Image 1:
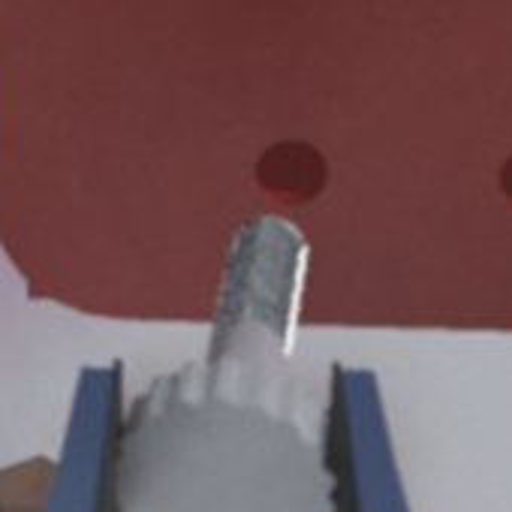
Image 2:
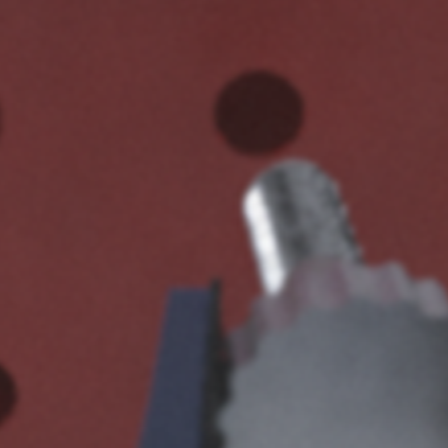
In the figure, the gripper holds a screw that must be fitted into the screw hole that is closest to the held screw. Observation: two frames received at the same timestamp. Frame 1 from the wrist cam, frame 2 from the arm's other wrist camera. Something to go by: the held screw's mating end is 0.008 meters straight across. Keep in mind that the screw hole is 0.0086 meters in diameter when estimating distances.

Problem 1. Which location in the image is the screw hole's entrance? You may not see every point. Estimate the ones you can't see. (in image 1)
(291, 172)

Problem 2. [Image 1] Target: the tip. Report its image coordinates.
(268, 247)

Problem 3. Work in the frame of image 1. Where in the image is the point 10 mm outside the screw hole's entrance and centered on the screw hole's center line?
(290, 217)

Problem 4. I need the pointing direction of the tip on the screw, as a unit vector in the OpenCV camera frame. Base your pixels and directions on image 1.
[0.17, -0.61, 0.78]

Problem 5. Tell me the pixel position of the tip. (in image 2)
(292, 203)

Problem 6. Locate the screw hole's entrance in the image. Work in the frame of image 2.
(259, 114)

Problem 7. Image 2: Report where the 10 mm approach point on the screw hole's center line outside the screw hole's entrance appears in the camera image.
(262, 148)

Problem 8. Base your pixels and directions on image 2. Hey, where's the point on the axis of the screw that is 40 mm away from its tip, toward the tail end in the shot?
(360, 422)

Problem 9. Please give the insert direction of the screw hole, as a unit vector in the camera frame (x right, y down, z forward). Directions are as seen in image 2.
[-0.04, -0.36, 0.93]

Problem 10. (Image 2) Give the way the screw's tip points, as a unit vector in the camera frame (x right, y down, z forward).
[-0.11, -0.38, 0.92]

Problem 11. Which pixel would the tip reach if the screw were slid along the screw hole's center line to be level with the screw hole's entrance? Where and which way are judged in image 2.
(284, 132)

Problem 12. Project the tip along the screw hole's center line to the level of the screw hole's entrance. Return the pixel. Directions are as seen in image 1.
(271, 158)

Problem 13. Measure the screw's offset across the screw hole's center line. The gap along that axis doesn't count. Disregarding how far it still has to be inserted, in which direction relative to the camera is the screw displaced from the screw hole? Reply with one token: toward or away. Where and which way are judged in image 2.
away

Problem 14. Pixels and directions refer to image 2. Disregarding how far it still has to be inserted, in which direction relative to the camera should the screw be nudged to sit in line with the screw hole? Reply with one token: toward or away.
toward

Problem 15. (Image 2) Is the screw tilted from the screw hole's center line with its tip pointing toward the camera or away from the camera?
Toward

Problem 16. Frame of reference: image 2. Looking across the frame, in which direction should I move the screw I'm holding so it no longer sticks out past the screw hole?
To the left.

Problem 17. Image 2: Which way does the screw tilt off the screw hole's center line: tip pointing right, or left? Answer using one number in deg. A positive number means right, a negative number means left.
-4

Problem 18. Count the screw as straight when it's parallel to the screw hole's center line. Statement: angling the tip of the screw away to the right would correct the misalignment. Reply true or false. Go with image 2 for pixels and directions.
true

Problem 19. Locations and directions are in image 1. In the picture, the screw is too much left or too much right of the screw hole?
Too much left
